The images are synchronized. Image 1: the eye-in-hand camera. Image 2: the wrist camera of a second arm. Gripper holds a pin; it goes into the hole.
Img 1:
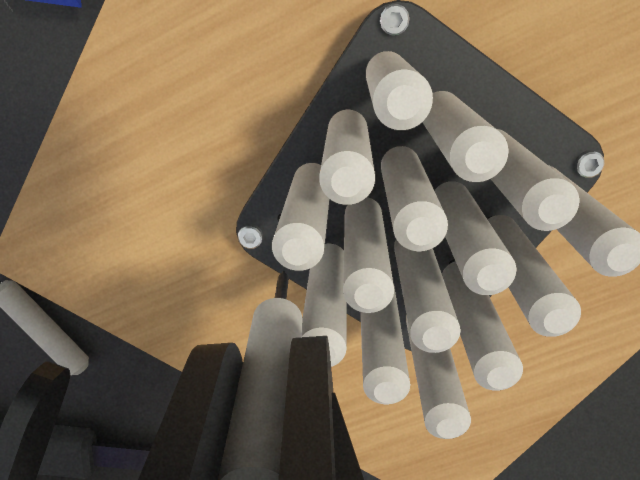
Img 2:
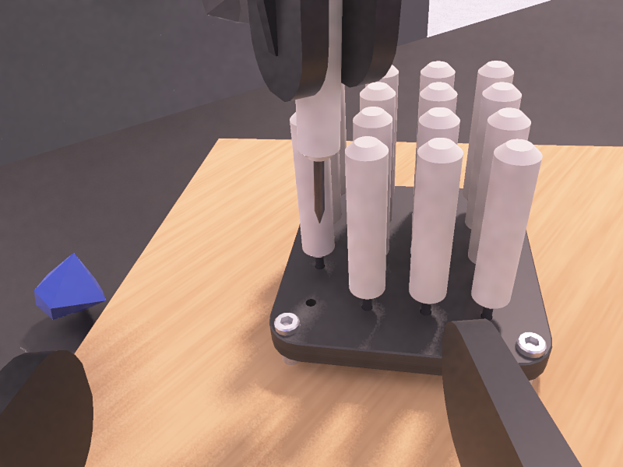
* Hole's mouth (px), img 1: (282, 218)
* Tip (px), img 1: (284, 271)
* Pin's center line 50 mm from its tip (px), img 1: (261, 444)
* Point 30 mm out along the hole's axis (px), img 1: (266, 269)
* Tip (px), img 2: (319, 222)
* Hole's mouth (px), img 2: (310, 302)
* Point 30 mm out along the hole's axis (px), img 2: (302, 209)
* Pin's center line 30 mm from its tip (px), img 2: (318, 100)
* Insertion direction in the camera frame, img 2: [0.07, 0.79, 0.61]
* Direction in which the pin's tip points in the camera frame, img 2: [0.02, 0.81, 0.59]
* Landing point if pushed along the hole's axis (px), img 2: (325, 303)
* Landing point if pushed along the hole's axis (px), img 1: (295, 225)
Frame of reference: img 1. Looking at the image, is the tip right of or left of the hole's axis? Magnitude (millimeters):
Right, 4 mm
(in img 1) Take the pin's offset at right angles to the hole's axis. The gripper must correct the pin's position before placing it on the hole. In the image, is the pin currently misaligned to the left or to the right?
To the right
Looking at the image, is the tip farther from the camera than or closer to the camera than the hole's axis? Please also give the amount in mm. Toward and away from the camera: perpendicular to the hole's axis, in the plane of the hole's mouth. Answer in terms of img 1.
Farther, 1 mm
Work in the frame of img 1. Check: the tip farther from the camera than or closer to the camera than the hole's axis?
Farther
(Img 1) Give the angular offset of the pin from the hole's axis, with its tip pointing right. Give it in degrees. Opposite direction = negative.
-3
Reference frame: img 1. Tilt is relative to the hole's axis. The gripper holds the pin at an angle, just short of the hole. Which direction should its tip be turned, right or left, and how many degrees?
Right, 3 degrees
